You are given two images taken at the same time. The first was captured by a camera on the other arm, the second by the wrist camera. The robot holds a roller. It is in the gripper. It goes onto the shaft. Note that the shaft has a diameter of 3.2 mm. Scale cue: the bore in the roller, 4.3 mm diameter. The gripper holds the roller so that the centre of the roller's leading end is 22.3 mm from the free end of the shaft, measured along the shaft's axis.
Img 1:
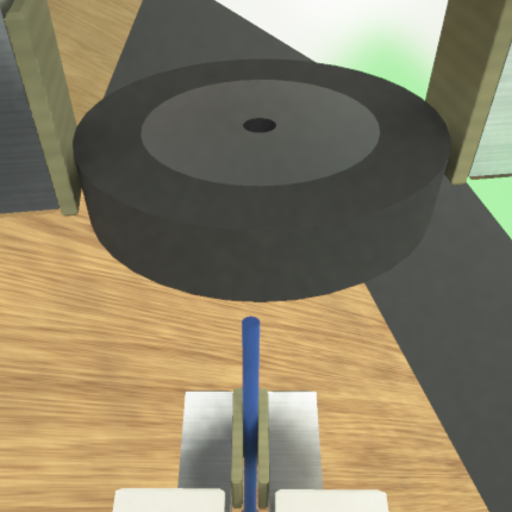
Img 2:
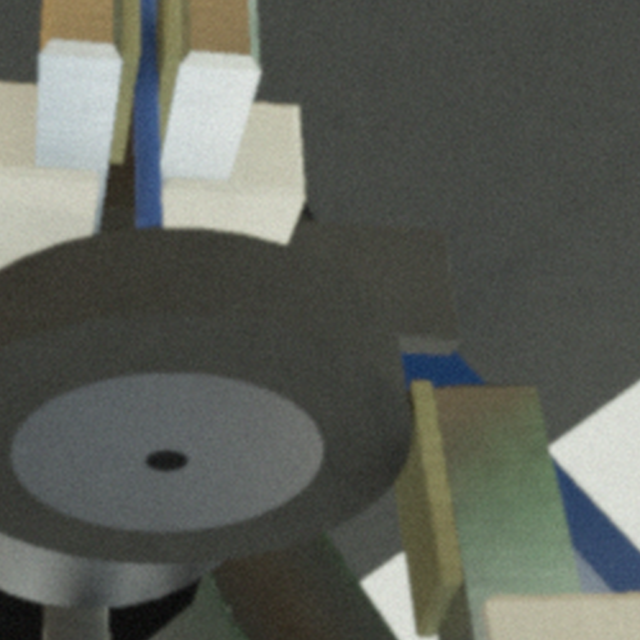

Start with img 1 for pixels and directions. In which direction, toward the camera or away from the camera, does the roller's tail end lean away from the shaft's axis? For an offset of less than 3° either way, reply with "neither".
Toward
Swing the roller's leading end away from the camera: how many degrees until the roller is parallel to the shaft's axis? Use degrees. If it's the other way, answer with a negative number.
-4
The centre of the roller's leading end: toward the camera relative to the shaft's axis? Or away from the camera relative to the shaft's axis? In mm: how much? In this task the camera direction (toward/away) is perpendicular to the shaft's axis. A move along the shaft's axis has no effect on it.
Away, 0.5 mm
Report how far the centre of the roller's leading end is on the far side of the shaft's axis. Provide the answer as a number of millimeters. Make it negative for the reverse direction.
0.5
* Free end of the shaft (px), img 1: (250, 322)
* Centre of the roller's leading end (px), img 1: (258, 197)
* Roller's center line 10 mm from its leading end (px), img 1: (259, 125)
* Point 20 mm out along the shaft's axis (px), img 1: (251, 213)
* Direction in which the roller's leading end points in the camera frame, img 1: [0.02, 0.66, 0.75]
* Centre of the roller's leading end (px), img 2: (165, 376)
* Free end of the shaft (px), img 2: (150, 224)
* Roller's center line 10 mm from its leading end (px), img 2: (166, 460)
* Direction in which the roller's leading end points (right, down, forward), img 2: [-0.01, -0.84, 0.54]
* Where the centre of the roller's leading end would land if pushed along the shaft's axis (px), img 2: (159, 221)
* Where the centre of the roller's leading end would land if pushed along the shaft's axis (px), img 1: (256, 320)
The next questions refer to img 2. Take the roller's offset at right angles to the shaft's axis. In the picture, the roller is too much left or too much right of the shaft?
Too much right
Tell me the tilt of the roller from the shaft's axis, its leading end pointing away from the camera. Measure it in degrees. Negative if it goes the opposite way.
-4
